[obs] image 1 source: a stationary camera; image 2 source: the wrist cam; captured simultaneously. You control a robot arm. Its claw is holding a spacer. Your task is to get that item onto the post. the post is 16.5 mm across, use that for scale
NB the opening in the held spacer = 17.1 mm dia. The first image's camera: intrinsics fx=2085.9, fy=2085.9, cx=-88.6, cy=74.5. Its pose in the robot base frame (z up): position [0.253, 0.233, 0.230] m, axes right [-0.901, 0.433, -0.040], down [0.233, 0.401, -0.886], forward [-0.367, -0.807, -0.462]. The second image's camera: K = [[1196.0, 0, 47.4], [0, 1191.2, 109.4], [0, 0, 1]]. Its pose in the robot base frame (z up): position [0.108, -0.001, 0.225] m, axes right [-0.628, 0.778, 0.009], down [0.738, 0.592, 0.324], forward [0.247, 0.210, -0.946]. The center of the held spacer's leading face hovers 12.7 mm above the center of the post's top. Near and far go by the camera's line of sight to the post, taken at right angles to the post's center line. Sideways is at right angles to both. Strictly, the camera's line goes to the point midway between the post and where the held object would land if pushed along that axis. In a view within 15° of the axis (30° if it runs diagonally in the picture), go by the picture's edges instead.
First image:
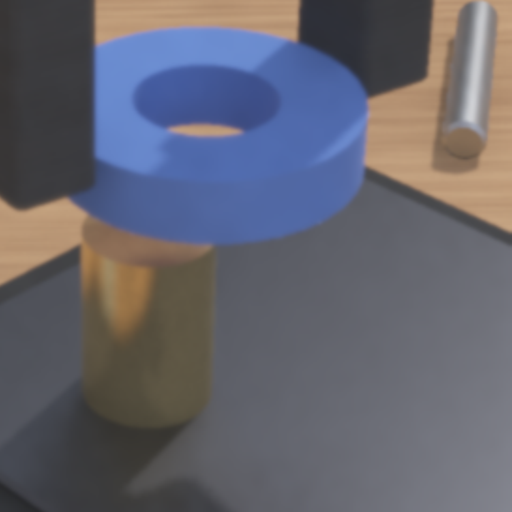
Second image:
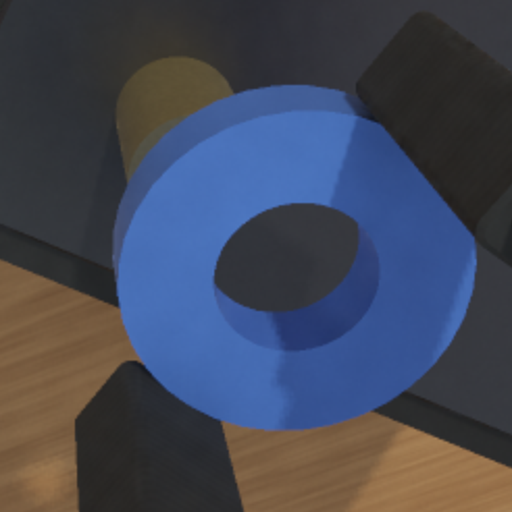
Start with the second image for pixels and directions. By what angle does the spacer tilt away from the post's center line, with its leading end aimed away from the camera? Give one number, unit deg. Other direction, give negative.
-1

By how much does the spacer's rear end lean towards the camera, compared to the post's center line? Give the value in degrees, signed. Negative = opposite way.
-1
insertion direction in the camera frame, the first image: [0.04, 0.89, 0.46]
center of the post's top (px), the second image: [197, 179]
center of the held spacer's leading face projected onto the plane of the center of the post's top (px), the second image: [260, 197]
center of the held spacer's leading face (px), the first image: [204, 160]
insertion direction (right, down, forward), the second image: [-0.01, -0.32, 0.95]
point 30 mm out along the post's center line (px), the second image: [238, 299]

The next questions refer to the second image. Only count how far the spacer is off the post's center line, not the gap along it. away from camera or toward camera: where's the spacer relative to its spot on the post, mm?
away from camera, 5.0 mm

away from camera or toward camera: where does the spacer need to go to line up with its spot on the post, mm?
toward camera, 5.0 mm
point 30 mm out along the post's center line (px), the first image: [152, 9]
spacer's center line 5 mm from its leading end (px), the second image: [290, 264]
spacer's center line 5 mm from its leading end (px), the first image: [205, 123]
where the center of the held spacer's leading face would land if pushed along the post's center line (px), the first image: [201, 252]
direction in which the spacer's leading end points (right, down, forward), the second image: [-0.01, -0.33, 0.94]
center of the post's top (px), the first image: [148, 230]
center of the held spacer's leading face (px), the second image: [280, 243]
